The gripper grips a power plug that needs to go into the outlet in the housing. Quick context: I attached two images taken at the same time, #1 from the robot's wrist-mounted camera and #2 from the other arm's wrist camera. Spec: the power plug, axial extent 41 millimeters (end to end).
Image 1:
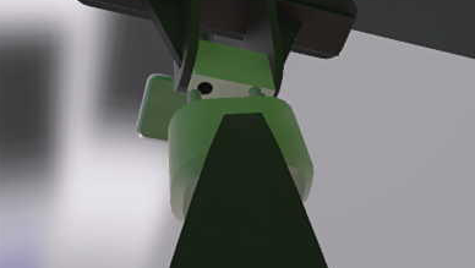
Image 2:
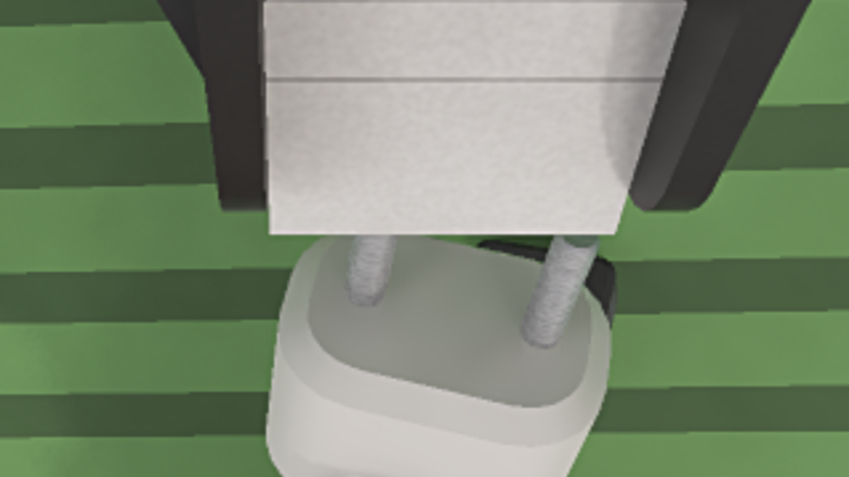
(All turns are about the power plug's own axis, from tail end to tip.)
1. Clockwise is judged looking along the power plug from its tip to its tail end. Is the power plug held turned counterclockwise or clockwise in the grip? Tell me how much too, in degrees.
counterclockwise, 5.5°

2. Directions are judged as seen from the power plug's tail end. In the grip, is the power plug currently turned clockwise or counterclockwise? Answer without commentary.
clockwise
